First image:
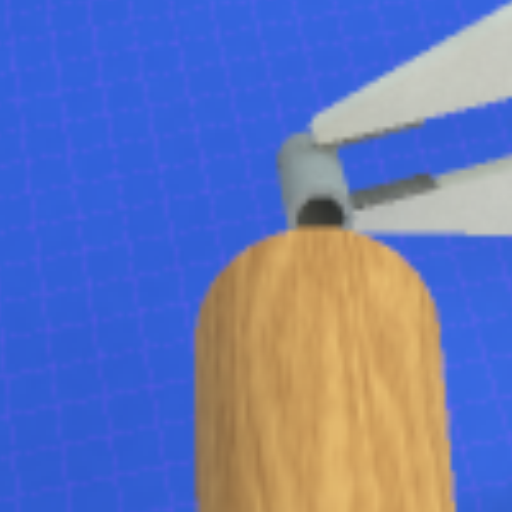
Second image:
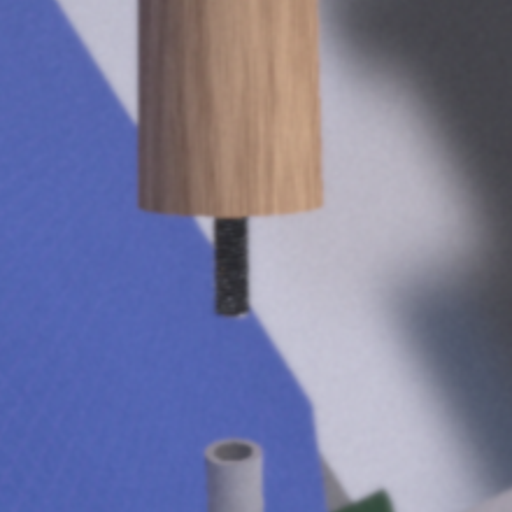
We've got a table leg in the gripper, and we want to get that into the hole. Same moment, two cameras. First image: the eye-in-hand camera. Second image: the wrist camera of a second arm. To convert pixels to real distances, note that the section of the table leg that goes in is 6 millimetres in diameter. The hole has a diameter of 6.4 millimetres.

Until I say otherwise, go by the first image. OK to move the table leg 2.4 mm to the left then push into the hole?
No. That move goes the wrong way. Swing the table leg's tail end 3.3° to the right, pivoting on its tip. Shift the table leg 2.4 mm to the right. Then guide it straight in.

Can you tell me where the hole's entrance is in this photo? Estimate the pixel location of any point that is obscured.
[320, 218]

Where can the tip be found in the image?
[315, 284]

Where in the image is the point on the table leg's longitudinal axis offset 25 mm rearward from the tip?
[319, 373]

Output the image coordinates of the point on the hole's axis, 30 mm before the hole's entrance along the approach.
[341, 308]

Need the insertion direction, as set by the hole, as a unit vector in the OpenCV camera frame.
[-0.12, -0.38, 0.92]

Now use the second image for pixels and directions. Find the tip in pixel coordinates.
[231, 313]

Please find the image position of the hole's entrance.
[233, 451]

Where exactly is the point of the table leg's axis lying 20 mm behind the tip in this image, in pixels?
[230, 182]

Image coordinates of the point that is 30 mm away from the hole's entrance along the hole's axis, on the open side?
[227, 271]

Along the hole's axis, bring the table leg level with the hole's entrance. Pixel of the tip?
[235, 444]

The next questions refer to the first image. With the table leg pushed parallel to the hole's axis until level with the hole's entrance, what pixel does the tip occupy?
[302, 219]

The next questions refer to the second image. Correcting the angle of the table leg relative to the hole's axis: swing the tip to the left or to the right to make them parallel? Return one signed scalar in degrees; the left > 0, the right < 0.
-1.0

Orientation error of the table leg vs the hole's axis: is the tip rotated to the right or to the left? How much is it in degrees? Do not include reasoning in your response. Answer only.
1.0° left
